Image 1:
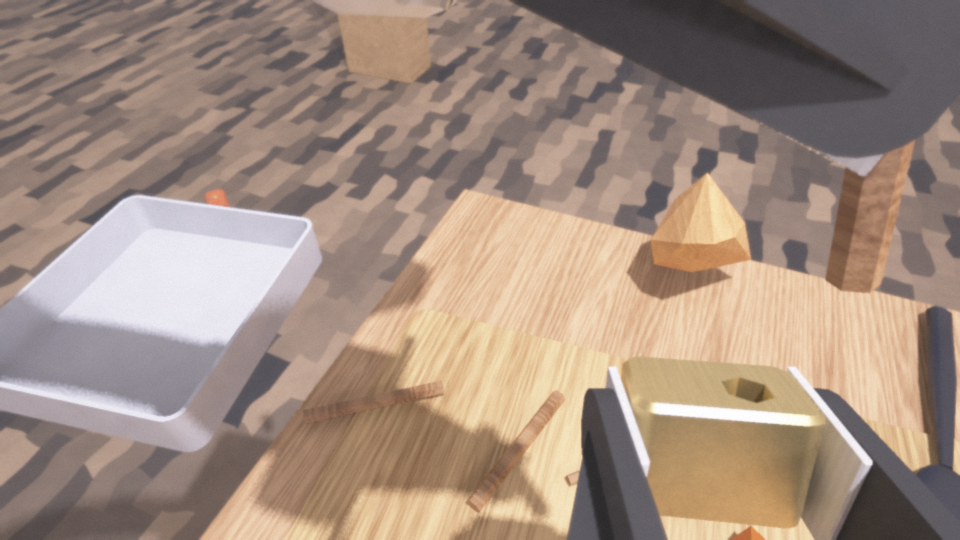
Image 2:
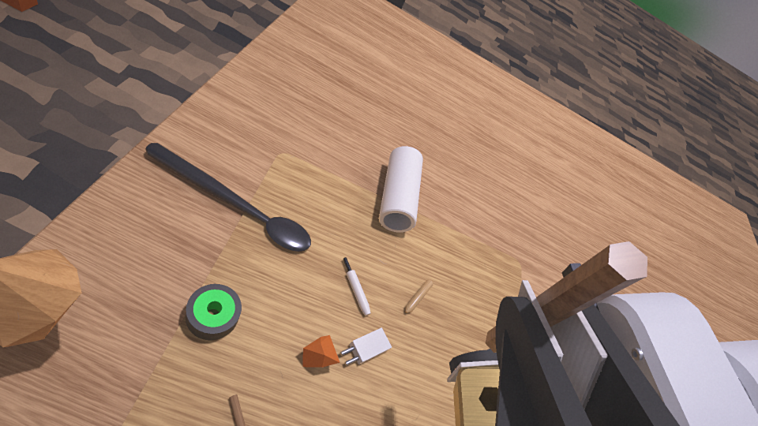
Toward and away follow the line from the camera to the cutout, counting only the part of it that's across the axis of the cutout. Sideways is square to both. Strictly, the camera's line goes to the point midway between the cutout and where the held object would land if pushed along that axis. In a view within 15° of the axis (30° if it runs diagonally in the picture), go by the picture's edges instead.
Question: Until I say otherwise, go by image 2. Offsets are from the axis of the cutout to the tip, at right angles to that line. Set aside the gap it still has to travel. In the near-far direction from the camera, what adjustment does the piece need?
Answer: Move it nearer the camera.
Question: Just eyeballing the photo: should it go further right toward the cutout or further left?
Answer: It should go further right.
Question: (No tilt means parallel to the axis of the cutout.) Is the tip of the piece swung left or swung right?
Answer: It's swung left.
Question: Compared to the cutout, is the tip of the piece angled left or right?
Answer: Left.
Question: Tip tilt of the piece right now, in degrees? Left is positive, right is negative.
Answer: +12°
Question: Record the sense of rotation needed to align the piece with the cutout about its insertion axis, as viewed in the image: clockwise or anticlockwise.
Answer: clockwise
